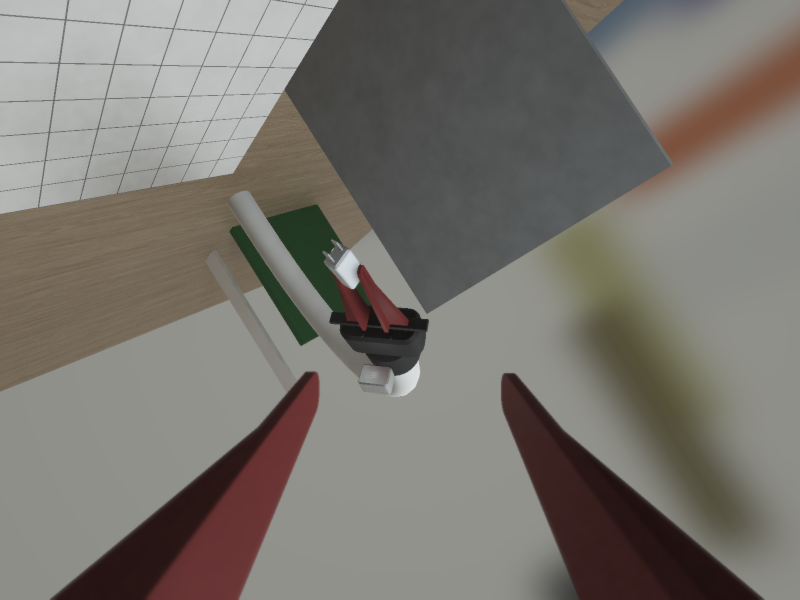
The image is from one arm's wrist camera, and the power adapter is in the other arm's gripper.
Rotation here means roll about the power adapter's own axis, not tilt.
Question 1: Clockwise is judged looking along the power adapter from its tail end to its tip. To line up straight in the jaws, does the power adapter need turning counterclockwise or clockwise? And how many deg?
clockwise, 25 deg
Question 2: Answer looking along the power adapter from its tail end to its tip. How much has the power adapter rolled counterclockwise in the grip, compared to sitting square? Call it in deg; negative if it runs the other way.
25
